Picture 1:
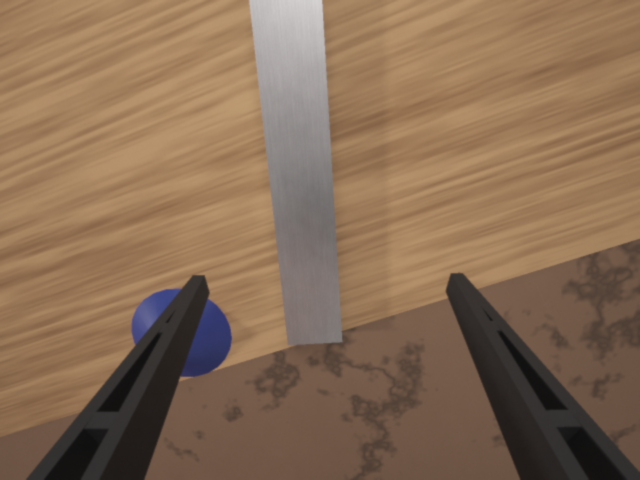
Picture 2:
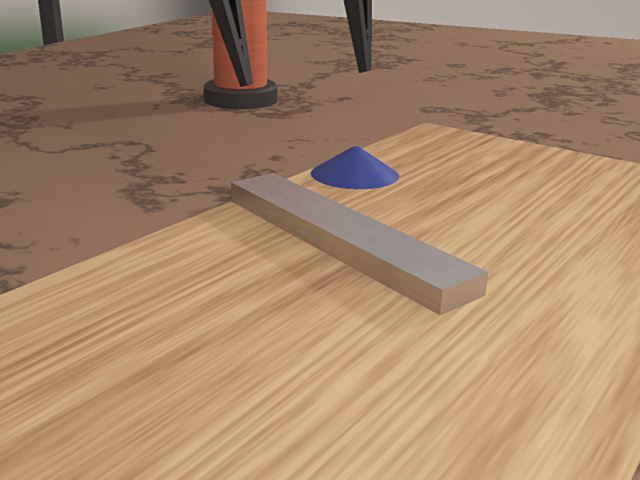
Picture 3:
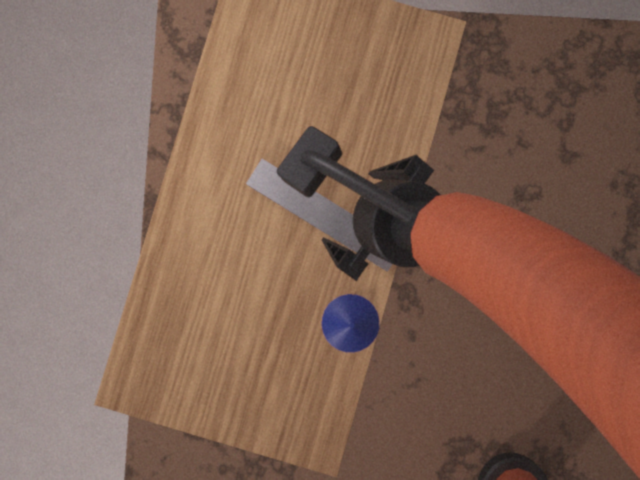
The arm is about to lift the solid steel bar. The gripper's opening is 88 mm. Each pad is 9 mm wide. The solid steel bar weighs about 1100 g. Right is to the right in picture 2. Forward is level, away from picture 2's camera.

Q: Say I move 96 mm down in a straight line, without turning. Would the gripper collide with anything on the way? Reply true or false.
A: false
